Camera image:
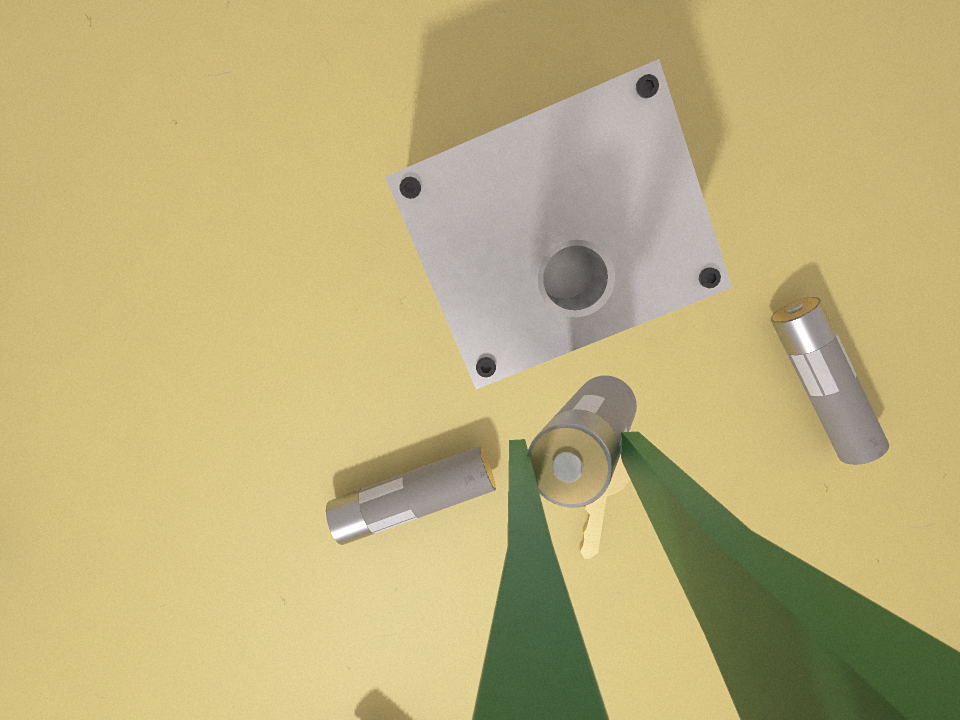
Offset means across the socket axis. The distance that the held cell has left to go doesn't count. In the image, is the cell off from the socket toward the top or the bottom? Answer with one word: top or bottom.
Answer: bottom
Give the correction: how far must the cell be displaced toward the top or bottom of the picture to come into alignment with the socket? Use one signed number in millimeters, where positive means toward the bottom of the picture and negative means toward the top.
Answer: -37.9 mm
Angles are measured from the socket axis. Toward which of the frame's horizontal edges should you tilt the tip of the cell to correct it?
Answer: Toward the top edge
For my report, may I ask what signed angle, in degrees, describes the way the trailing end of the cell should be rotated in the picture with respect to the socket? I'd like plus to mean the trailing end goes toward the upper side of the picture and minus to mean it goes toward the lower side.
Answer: -5°
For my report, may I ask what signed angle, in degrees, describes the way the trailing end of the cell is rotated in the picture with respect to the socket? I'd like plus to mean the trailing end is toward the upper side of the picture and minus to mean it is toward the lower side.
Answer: +5°
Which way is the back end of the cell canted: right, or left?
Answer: It's canted left.
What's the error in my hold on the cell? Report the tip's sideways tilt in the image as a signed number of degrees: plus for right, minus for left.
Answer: 18°
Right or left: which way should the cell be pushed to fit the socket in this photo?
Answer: It should be pushed to the left.
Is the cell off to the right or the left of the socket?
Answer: It's off to the right.
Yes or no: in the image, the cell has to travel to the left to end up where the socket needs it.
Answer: Yes
